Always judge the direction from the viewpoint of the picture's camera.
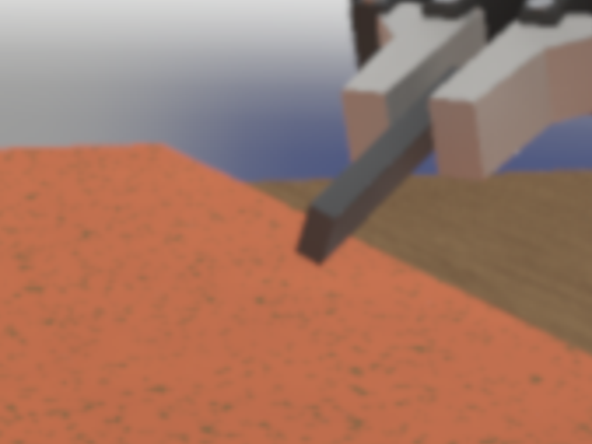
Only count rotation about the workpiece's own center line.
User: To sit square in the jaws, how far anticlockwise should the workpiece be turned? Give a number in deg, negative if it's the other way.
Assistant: +26
